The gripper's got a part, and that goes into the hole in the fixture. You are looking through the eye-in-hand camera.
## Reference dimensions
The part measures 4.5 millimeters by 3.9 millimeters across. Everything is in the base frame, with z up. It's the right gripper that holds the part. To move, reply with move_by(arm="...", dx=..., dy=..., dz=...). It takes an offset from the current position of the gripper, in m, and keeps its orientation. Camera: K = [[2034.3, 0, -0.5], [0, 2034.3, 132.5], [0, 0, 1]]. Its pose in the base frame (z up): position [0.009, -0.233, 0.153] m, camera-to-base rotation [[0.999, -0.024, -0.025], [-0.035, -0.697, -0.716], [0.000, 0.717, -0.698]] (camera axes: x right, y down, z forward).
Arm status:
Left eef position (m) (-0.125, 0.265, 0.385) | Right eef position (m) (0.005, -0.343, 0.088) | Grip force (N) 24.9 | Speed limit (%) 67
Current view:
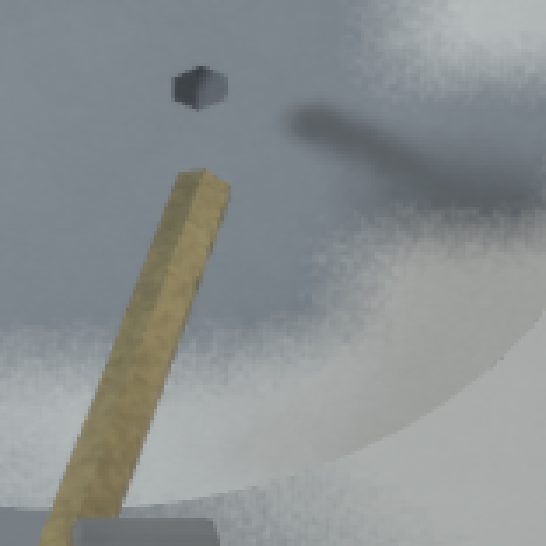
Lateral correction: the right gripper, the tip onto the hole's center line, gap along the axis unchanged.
move_by(arm="right", dx=0.000, dy=0.000, dz=0.000)
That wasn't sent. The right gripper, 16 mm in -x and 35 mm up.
move_by(arm="right", dx=-0.016, dy=0.000, dz=0.035)
